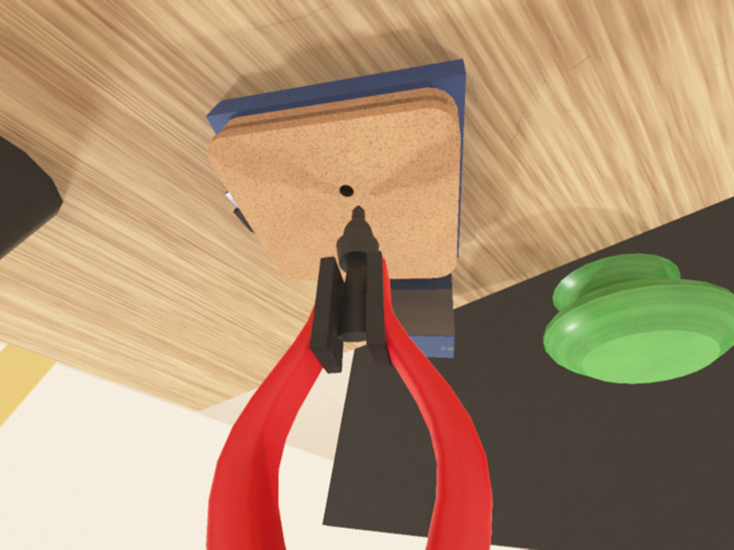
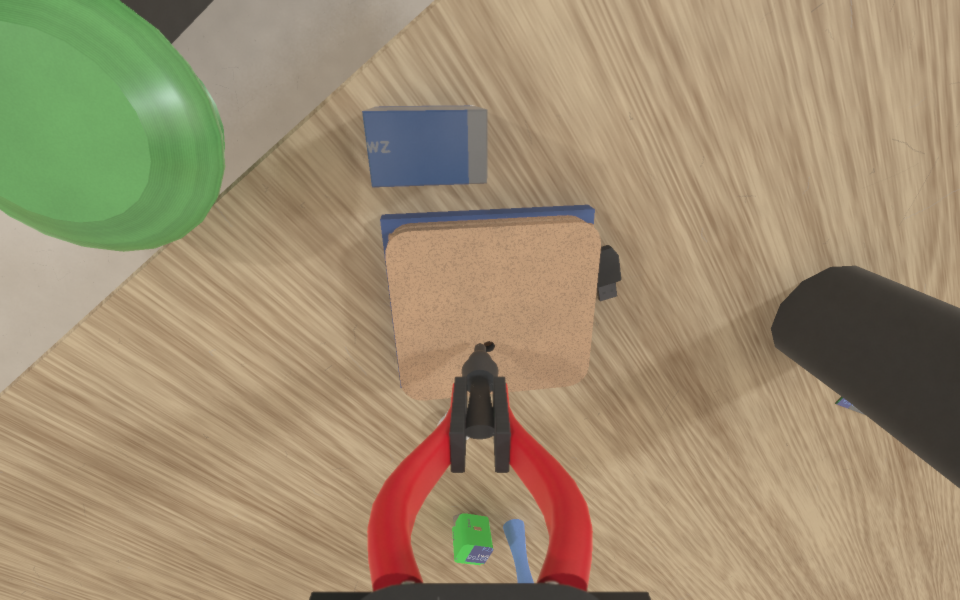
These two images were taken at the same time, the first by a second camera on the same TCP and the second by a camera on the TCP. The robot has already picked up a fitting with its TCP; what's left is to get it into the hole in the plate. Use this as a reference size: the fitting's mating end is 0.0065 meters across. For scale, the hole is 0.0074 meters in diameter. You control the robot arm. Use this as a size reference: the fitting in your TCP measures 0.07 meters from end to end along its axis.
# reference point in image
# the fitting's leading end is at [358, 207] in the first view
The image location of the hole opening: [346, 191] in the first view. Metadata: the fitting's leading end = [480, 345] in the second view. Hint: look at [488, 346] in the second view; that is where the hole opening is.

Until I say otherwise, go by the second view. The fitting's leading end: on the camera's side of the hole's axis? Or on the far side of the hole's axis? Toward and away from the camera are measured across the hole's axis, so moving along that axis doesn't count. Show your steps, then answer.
The second view: tip at [480, 345], hole at [488, 346]
The first view: tip at [358, 207], hole at [346, 191]
Let g be the gap along the axis, d the offset away from the second view's camera, and s the offset to the right in the second view
s ≈ -4.6 mm
In the second view it looks -2.1 mm out along the axis: 0.52 g + 0.86 d + 0.02 s = -2.1
In the first view it looks 5.9 mm out along the axis: 0.63 g - 0.61 d + 0.48 s = 5.9
Solving: g = 6.7 mm, d = -6.4 mm
So: Camera's side

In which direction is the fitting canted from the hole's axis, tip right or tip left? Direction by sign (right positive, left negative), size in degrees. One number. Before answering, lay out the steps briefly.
Tip at [480, 345]
50 mm back along its center line: [480, 400]
If it were straight, that would be at [493, 400]
The difference has a component of 13.6 px left
At about 2.21 px/mm, that's 13.6 / 2.21 = 6.2 mm
Its rear end leans asin(6.2 / 50) = 7° that way, so its tip points right
So: +7

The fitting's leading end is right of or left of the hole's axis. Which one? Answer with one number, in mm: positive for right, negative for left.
-4.6
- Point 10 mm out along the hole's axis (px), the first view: [343, 204]
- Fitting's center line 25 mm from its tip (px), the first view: [357, 244]
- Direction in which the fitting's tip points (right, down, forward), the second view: [0.00, -0.40, 0.92]
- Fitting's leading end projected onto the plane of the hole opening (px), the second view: [478, 339]
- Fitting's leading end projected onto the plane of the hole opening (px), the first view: [360, 198]
